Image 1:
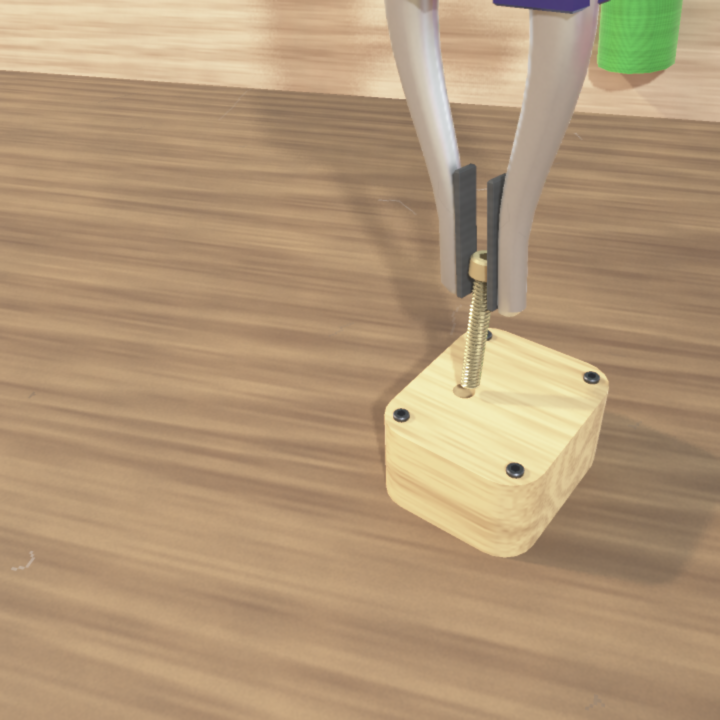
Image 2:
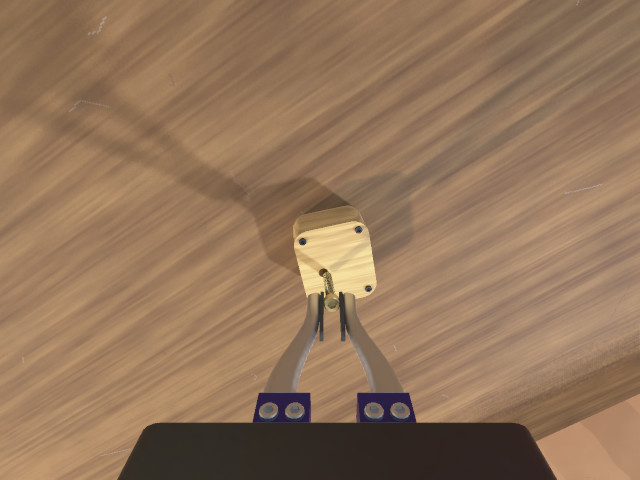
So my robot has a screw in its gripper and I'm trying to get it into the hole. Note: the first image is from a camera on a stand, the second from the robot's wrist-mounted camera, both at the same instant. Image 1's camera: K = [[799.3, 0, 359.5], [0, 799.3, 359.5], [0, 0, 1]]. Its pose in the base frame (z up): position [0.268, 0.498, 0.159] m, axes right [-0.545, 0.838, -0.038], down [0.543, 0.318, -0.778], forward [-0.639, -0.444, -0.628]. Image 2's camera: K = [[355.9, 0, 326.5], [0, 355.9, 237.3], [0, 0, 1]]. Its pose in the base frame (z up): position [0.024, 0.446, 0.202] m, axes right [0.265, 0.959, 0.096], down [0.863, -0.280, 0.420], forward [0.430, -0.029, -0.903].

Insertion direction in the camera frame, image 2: [-0.10, -0.42, 0.90]
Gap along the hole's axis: 3.3 mm
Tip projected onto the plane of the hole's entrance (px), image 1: [469, 394]
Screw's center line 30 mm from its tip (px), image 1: [485, 276]
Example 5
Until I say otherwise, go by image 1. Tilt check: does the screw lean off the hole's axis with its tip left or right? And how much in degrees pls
Left, 4 degrees
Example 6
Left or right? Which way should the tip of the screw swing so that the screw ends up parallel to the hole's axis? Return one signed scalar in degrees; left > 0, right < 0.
-4
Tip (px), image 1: [469, 384]
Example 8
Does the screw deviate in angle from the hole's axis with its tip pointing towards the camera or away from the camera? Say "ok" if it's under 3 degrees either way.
Towards
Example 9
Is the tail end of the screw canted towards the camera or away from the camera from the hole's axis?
Away
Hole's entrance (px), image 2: [323, 272]
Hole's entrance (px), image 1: [464, 390]
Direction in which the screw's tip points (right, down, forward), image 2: [-0.07, -0.30, 0.95]
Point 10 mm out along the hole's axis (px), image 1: [466, 360]
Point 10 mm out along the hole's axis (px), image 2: [325, 282]
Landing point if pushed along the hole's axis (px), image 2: [326, 272]
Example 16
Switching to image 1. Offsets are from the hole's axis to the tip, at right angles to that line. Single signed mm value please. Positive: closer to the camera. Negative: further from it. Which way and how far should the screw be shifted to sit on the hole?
-1.2
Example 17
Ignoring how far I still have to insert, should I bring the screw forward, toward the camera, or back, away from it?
I should bring it back.
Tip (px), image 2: [327, 275]
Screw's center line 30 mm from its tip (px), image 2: [331, 300]
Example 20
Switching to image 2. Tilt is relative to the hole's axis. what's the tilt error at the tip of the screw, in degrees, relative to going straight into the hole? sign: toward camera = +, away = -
-8°
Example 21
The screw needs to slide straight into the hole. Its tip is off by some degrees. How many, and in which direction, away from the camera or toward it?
8 degrees, away from the camera.
